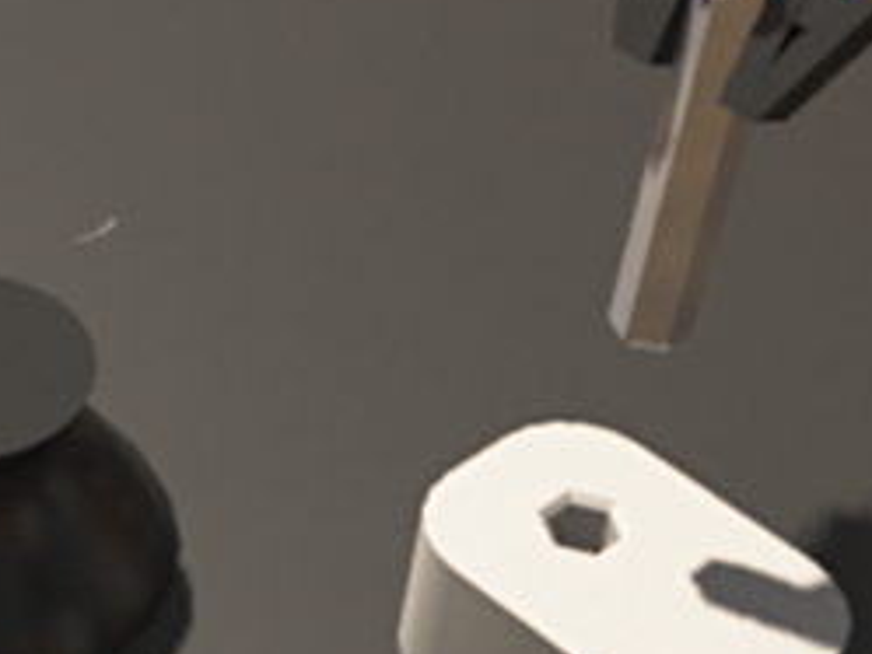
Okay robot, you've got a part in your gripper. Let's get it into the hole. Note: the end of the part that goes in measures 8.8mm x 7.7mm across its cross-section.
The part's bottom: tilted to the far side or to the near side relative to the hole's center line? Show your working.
Bottom at [648, 330]
30 mm back along its center line: [723, 57]
If it were straight, that would be at [722, 75]
The difference has a component of 20.3 px to the far side
At about 5.76 px/mm, that's 20.3 / 5.76 = 3.5 mm
Its top leans asin(3.5 / 30) = 7° that way, so its bottom points to the near side
=> near side
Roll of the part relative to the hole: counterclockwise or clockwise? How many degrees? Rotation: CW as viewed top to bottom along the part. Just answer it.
0 degrees
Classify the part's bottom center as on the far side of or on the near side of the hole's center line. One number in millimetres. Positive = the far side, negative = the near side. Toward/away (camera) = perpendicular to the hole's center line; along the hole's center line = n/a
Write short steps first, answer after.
Bottom at [648, 330], hole at [585, 523]
Gap along the axis ≈ 27.1 mm
Pushed straight in, it lands at [594, 517]
Its miss has a component of 7.9 px to the far side
Scale that way ≈ 5.8 px/mm
Offset = 7.9 / 5.8 = 1.4 mm
=> 1.4
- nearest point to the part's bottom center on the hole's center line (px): [638, 336]
